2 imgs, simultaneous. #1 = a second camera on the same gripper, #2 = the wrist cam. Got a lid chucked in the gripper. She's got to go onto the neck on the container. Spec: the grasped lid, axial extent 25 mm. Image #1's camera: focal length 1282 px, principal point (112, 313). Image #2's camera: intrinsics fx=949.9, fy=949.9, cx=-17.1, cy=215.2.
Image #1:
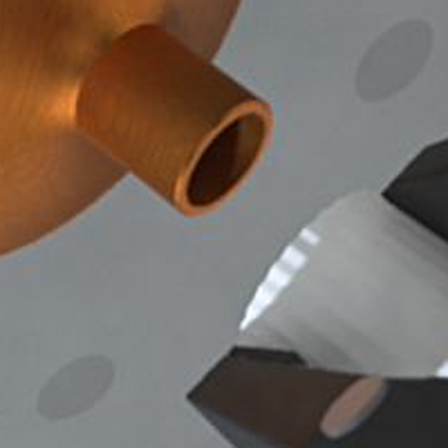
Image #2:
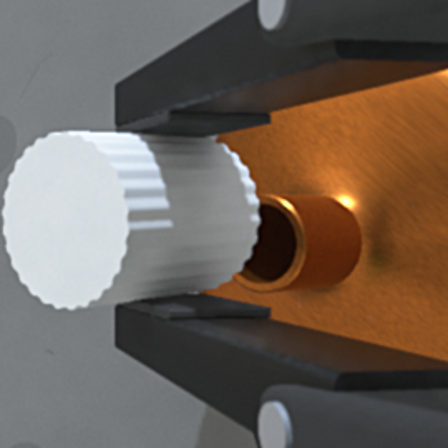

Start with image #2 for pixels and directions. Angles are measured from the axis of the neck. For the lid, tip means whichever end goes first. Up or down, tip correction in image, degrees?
Down 2.0°

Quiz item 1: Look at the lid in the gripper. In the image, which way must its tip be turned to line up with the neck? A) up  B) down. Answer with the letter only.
B

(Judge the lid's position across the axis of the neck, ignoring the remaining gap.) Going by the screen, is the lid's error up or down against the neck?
The error is up on the screen.

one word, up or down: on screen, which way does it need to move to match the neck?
down
